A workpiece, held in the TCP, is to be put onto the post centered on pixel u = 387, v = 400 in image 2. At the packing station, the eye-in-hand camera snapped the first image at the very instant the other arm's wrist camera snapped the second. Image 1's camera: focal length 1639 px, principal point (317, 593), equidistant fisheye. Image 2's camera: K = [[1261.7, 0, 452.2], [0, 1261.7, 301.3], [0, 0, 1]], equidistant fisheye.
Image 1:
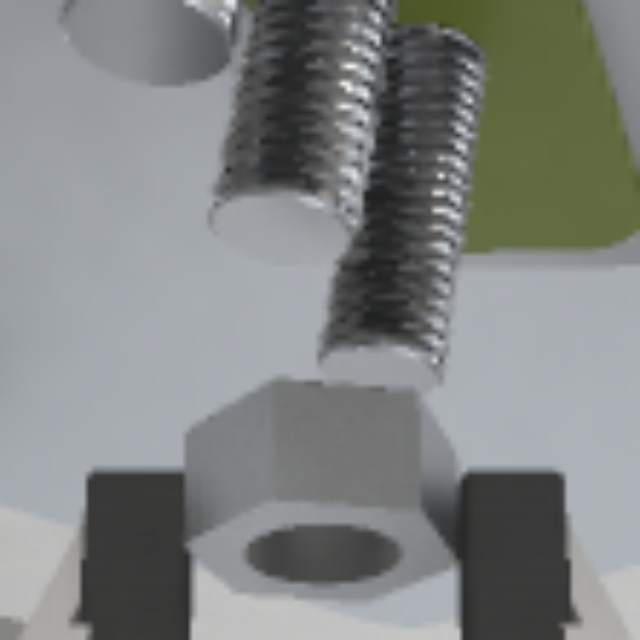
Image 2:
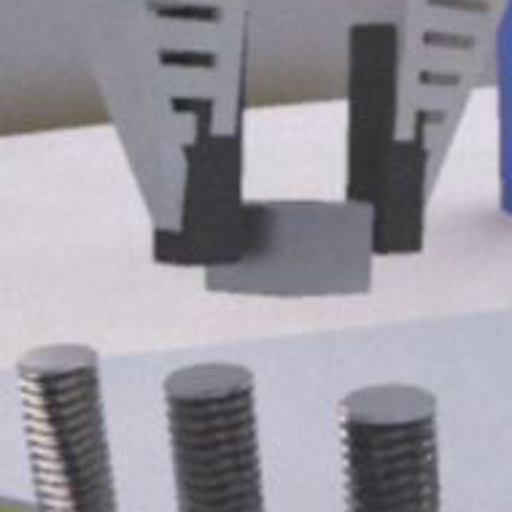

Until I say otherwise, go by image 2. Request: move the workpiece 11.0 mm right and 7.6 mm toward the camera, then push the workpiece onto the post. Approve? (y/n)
No. Tilt the workpiece's rear end 4° left and 9° toward the camera, pivoting on its leading end. Then make that move, and guide it straight on.
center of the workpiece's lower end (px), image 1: (323, 438)
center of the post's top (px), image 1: (378, 374)
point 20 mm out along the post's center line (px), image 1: (345, 583)
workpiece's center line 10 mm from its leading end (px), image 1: (323, 553)
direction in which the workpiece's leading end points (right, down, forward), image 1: [0.00, -0.93, 0.36]
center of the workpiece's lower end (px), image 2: (288, 287)
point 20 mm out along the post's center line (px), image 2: (380, 233)
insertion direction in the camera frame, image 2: [0.03, 0.96, 0.28]
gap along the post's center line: 12.3 mm
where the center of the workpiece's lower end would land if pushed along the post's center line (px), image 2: (294, 383)
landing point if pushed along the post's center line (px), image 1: (346, 304)
